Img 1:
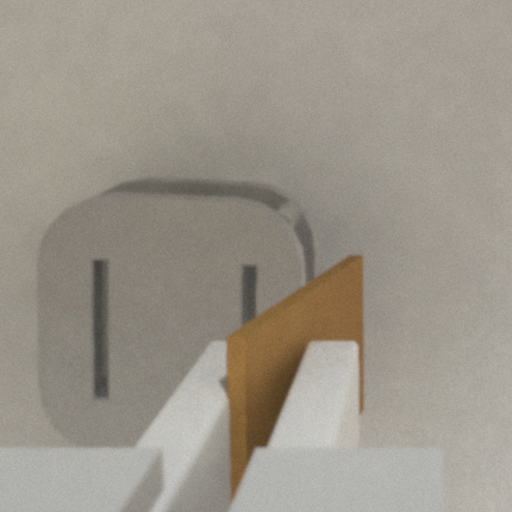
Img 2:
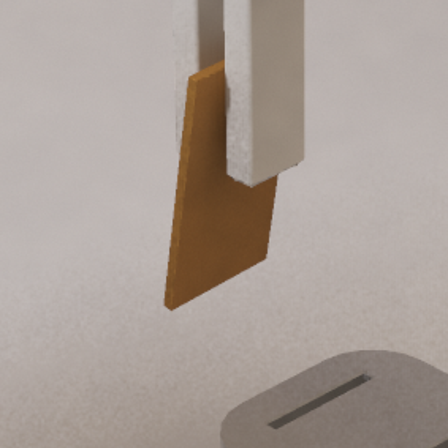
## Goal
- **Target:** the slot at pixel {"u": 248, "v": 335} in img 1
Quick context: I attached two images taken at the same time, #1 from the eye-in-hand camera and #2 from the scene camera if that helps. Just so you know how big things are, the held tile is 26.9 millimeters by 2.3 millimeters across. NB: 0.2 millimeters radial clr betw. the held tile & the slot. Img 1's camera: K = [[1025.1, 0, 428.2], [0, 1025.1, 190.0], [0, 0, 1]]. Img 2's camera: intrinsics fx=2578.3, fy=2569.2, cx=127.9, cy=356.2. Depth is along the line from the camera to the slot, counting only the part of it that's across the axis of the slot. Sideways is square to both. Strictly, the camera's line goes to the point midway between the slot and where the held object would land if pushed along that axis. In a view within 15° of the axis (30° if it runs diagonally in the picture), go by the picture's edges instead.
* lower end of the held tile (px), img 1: (357, 332)
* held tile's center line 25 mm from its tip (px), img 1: (313, 374)
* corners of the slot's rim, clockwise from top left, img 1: (242, 266), (256, 266), (253, 404), (240, 403)
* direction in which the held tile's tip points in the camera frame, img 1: [0.19, -0.11, 0.98]
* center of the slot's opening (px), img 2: (320, 399)
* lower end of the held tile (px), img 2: (215, 282)
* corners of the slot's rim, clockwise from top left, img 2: (266, 422), (363, 371), (372, 376), (275, 427)
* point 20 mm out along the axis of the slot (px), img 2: (320, 314)
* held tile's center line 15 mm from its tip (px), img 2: (222, 223)
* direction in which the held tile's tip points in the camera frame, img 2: [-0.07, 0.75, 0.65]
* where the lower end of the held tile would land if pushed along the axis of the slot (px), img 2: (217, 371)
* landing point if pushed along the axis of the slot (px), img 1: (364, 301)
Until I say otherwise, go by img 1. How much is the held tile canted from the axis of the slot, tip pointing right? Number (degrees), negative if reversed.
10.6
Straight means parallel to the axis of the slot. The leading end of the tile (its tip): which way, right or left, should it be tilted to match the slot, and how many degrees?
Left, 10.6°
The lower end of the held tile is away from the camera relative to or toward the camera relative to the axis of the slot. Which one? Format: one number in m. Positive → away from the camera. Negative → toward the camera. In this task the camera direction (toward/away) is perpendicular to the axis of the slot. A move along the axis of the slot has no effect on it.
-0.015
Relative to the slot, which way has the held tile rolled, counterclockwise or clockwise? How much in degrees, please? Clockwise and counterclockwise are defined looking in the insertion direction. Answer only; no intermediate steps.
2.3 degrees counterclockwise
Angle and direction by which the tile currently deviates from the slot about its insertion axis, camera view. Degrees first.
2.3° counterclockwise
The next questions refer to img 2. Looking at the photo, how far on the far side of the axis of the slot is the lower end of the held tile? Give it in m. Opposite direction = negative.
0.011
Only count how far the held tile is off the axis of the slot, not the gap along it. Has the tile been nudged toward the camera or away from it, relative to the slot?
Away from it
